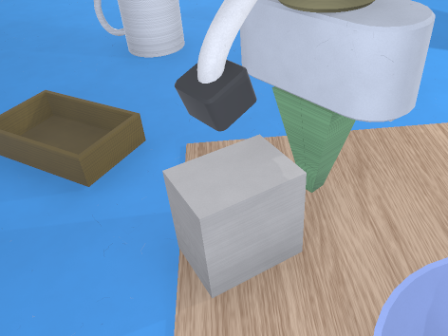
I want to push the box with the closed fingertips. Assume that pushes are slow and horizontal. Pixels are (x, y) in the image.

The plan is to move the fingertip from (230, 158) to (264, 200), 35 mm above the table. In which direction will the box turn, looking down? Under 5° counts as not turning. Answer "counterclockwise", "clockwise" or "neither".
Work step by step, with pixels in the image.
In the image, it goes mostly down.
The center of mass is at (236, 213).
The push's line passes right of the center of mass.
Pushing down, right of the center of mass, turns it clockwise.
Answer: clockwise
